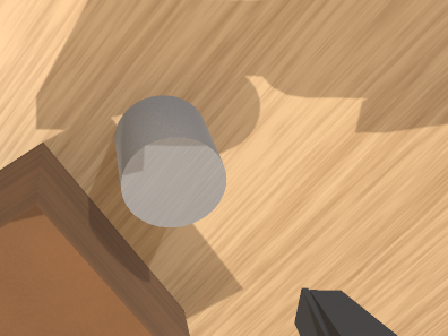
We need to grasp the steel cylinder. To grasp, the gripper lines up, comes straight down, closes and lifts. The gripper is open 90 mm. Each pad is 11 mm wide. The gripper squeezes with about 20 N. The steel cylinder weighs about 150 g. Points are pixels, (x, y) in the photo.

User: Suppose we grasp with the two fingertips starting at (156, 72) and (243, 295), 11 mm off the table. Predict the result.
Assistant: It's held firmly, and lifts cleanly.
